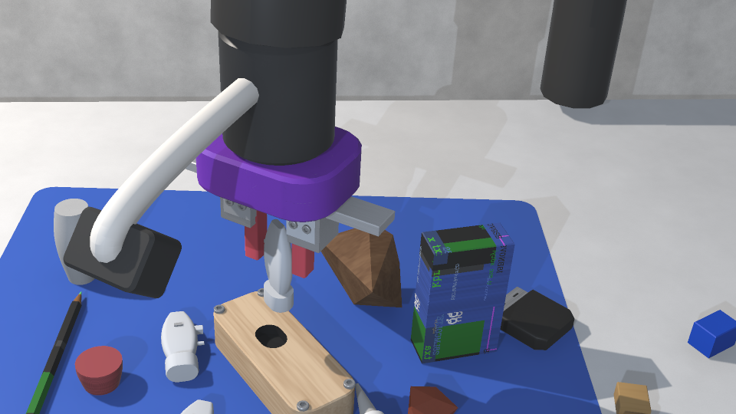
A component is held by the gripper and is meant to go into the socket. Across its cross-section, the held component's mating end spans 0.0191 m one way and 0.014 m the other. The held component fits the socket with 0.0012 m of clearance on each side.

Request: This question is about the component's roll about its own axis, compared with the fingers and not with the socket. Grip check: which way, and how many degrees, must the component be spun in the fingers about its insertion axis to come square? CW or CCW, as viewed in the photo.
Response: CCW 26°
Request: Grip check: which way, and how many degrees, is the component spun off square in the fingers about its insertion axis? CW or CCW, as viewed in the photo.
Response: CW 26°
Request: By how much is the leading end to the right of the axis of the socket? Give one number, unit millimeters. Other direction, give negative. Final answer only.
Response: 4.5
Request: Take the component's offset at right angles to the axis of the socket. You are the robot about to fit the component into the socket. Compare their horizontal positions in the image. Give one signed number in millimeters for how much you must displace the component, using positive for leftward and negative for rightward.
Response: +4.5 mm
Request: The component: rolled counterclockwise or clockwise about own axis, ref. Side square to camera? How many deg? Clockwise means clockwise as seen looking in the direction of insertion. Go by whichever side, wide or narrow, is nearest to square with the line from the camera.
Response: Counterclockwise, 31 deg
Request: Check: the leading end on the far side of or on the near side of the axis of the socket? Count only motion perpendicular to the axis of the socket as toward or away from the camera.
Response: Near side
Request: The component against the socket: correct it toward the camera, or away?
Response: away
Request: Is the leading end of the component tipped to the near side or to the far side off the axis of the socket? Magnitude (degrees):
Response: 0 deg
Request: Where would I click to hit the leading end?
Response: (278, 302)
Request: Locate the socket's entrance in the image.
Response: (271, 336)
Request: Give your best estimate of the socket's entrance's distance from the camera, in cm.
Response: 54.4 cm
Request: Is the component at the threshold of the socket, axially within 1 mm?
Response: No
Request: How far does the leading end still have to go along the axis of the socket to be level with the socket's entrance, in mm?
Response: 34.4 mm
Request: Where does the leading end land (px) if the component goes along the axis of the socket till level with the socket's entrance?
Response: (278, 348)
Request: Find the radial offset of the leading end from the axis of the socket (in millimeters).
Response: 11.5 mm
